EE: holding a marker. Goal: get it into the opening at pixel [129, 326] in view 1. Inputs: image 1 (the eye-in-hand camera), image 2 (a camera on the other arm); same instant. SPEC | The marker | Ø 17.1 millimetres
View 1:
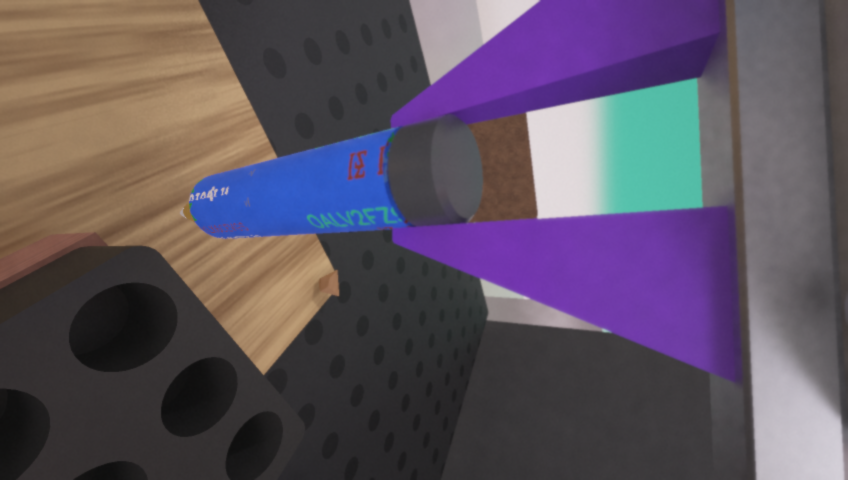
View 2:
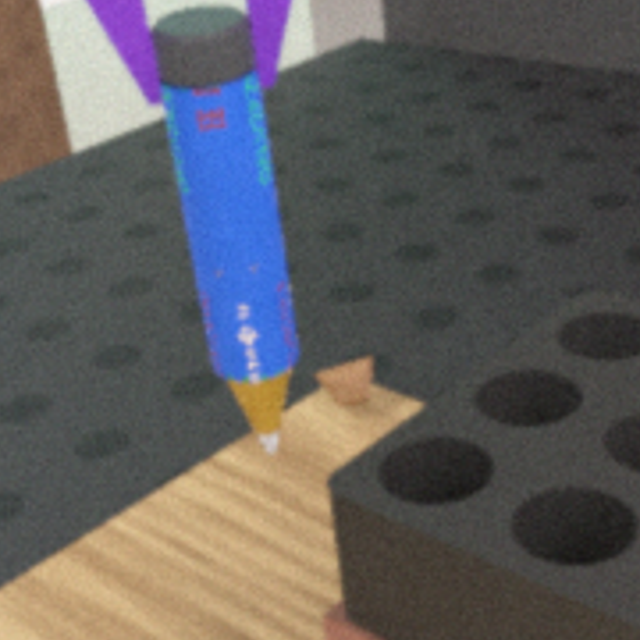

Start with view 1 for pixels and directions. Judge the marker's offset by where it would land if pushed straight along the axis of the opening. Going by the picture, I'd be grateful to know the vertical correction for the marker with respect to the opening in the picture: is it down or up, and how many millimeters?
Down, 33 mm
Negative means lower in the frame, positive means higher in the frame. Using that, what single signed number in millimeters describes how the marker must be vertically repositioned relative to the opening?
-33 mm
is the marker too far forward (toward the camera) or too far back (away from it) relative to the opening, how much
too far back, 7 mm
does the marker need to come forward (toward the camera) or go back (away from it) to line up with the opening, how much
forward, 7 mm
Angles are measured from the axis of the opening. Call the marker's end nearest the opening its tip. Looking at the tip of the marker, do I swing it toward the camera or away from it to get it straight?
Toward
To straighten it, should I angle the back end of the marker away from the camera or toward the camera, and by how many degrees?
Away from the camera, 5 degrees
